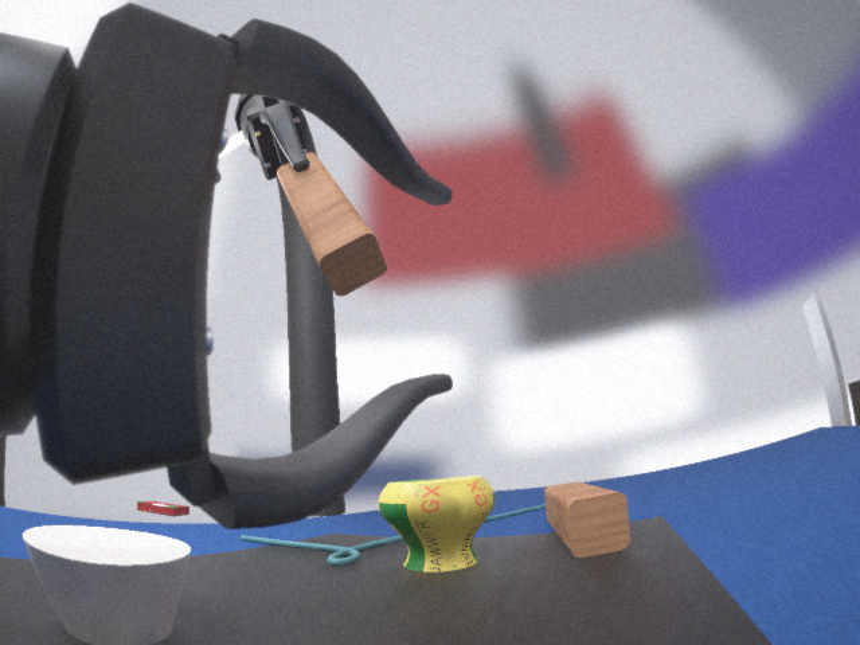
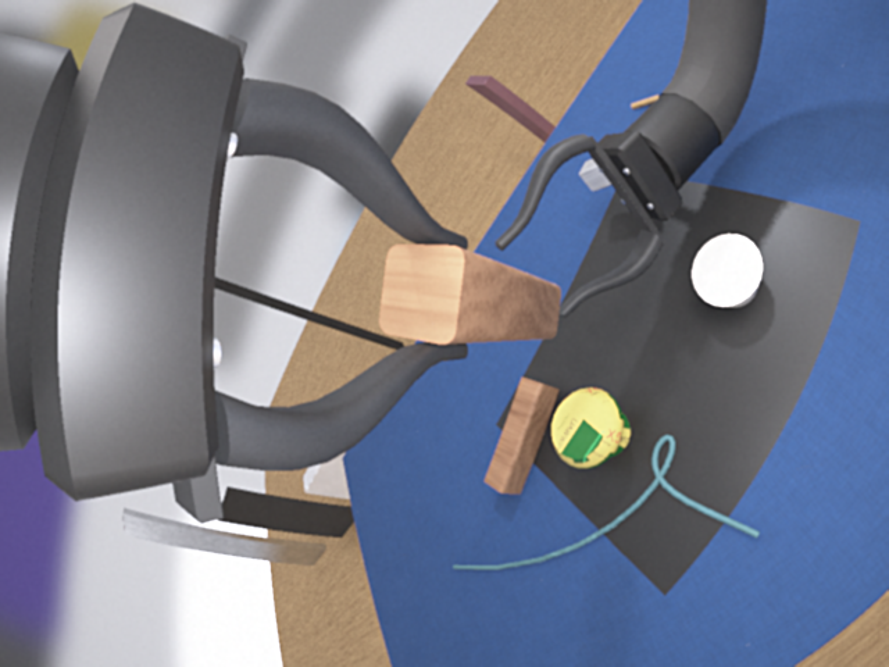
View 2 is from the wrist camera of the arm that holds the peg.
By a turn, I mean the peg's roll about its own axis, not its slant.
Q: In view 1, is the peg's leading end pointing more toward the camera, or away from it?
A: Toward
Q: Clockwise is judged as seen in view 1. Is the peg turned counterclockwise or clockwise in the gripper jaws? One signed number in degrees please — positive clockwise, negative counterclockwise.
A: -8.2
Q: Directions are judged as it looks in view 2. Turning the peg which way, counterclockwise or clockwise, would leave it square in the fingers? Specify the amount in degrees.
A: 8.2° counterclockwise
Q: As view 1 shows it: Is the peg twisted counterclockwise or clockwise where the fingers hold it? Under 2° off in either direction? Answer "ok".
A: Counterclockwise
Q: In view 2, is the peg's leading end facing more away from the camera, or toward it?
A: Away
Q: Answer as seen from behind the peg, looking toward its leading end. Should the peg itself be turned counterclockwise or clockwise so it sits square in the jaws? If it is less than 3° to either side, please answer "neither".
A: Counterclockwise
